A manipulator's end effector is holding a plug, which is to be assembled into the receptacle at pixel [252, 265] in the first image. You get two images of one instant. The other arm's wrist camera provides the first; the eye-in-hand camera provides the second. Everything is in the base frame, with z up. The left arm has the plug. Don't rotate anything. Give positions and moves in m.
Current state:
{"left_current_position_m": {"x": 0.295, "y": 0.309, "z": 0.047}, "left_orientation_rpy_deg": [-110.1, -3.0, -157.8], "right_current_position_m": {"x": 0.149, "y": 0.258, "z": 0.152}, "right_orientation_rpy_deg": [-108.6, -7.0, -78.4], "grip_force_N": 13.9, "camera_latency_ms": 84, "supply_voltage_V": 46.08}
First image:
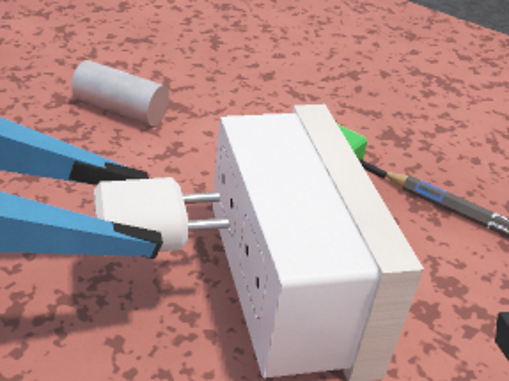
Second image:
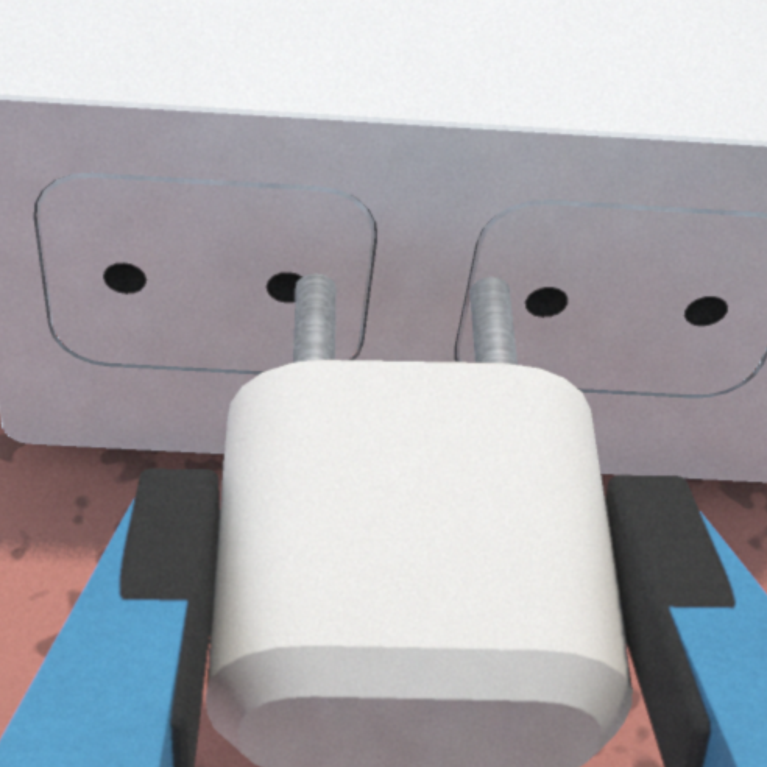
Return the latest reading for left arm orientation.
[-110.1, -3.0, -157.8]
